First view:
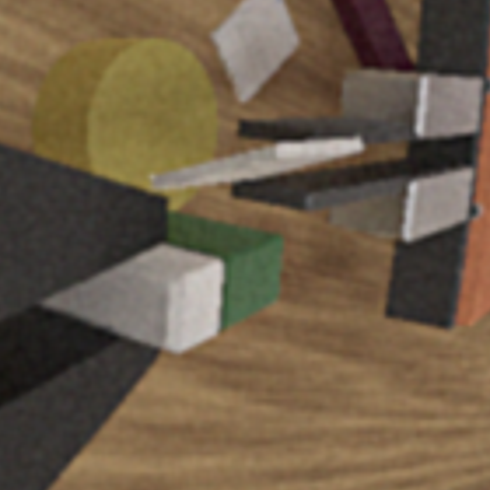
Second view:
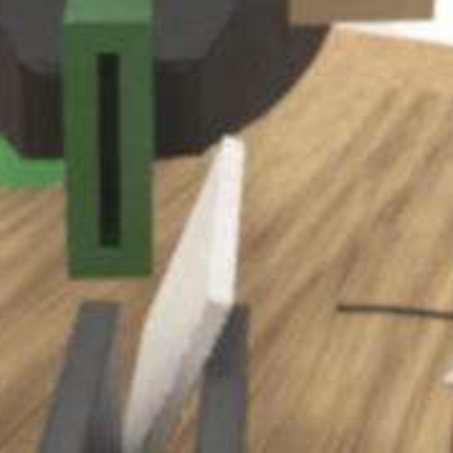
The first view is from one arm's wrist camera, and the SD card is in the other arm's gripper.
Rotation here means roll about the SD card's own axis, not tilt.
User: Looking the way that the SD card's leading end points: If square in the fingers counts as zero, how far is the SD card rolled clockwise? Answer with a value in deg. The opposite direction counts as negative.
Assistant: 21
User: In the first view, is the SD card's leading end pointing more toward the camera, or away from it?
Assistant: toward
